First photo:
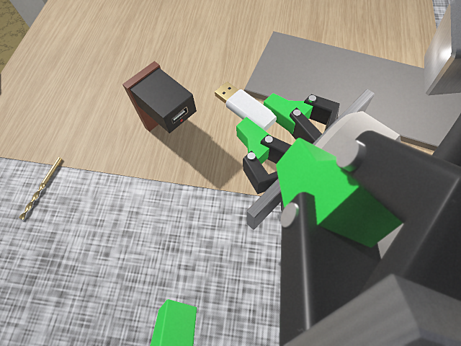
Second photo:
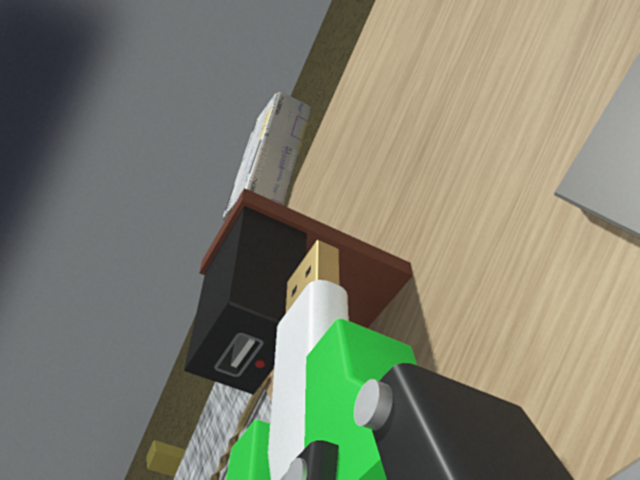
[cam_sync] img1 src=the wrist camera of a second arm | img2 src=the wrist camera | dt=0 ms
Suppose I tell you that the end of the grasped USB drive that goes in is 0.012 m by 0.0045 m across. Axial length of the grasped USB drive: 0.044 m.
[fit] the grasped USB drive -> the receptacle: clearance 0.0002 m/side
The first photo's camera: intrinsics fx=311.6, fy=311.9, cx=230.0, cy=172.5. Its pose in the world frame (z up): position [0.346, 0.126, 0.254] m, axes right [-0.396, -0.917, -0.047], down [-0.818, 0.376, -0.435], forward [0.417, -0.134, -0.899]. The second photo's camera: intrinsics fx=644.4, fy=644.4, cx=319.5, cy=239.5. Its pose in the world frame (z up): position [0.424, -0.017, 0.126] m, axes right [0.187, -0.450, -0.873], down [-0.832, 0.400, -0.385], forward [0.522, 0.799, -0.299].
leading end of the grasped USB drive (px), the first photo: [220, 88]
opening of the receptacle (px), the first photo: [179, 115]
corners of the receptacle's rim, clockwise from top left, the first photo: [171, 119], [186, 107], [187, 112], [173, 123]
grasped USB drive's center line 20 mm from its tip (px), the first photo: [242, 104]
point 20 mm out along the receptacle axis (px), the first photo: [200, 133]
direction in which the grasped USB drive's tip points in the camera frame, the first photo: [-0.71, -0.61, 0.34]
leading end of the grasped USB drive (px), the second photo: [312, 265]
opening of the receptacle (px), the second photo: [238, 355]
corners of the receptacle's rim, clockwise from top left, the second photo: [240, 334], [260, 342], [236, 375], [216, 368]
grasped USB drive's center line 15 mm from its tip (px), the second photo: [311, 323]
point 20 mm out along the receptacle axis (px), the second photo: [228, 432]
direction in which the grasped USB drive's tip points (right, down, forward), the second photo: [0.00, -0.62, 0.79]
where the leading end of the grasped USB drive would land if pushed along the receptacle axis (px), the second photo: [312, 252]
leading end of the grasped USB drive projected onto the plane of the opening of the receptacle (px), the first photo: [216, 85]

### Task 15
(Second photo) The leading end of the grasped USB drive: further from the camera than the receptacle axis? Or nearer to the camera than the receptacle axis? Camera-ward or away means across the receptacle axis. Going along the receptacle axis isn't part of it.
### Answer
nearer

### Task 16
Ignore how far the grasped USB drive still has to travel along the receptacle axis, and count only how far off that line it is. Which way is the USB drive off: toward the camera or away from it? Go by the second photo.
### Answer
Toward the camera, 31.1 mm.

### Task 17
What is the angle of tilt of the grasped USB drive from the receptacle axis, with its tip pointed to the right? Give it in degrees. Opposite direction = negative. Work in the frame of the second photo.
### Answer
0

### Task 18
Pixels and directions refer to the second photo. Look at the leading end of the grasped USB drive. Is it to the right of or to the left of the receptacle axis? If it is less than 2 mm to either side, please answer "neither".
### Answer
right

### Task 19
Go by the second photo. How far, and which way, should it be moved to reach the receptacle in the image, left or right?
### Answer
13.4 mm left

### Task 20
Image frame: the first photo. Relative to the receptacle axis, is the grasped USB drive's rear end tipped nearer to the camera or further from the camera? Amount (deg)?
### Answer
0 deg
